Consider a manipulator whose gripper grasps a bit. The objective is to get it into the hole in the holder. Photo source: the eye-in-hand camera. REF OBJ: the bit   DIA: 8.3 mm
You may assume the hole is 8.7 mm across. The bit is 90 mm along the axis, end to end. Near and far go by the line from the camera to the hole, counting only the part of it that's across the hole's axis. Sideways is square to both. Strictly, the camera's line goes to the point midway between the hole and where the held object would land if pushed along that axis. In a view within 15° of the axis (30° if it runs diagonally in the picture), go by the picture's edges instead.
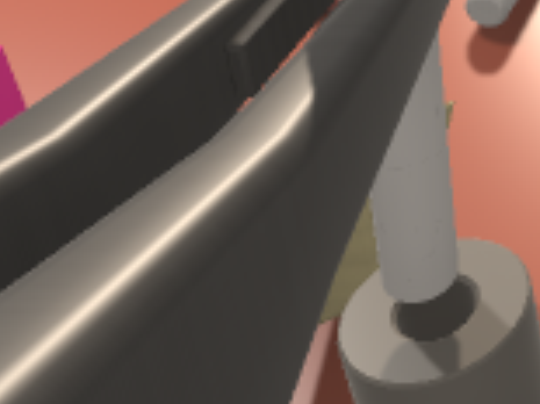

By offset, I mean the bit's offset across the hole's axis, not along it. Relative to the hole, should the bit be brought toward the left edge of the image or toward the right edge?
It should be brought toward the right edge.
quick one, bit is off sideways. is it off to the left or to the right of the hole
to the left
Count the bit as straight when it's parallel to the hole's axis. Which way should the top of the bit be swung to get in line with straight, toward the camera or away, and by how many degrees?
Away from the camera, 8°
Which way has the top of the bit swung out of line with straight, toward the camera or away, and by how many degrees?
Toward the camera, 8°
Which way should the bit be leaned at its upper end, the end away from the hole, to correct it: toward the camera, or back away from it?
Back away from it
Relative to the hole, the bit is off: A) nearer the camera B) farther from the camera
B
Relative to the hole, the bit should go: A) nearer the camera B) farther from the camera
A
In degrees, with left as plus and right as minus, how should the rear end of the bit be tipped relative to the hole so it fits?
+5°
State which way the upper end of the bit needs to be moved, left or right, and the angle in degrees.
Left, 5 degrees
